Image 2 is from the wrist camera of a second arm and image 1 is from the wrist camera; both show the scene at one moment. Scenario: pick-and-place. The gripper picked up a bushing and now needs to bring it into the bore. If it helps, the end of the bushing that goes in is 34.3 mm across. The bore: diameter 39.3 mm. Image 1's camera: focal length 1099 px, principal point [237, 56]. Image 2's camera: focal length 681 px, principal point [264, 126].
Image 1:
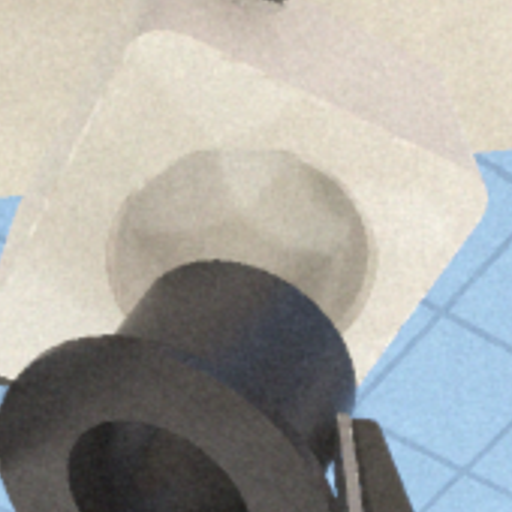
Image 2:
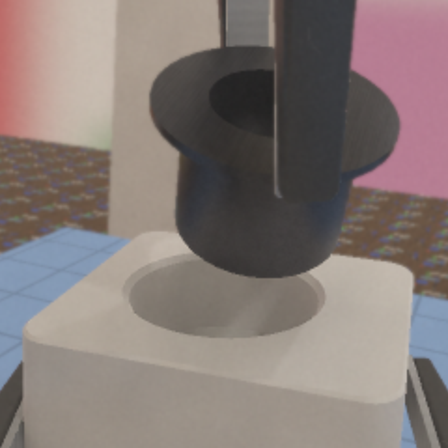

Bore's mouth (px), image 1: [241, 263]
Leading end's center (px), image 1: [241, 362]
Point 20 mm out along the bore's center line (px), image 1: [241, 350]
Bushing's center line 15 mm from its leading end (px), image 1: [200, 432]
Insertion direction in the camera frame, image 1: [0.00, -0.42, 0.91]
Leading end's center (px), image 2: [258, 218]
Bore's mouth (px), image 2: [224, 288]
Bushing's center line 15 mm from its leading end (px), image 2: [267, 159]
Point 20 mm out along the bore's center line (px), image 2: [228, 196]
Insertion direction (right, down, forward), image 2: [-0.05, 0.98, 0.19]
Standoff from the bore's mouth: 15.1 mm
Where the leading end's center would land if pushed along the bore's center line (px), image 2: [254, 286]
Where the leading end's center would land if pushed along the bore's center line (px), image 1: [241, 297]
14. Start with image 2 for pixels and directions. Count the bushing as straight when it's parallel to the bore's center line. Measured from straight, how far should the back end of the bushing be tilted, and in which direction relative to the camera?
21°, away from the camera
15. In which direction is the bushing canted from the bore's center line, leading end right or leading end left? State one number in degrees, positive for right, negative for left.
-4
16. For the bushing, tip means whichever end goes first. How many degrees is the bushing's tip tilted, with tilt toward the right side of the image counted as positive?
-4°
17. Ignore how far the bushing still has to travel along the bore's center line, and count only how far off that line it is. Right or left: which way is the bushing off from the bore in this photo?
It's off to the right.
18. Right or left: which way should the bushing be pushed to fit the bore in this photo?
It should be pushed to the left.
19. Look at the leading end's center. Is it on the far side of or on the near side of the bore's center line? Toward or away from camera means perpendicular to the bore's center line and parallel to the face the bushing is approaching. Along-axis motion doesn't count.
Far side
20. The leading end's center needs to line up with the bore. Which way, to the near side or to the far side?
Near side
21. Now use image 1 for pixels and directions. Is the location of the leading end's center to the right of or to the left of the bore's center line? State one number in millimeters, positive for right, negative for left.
0.0
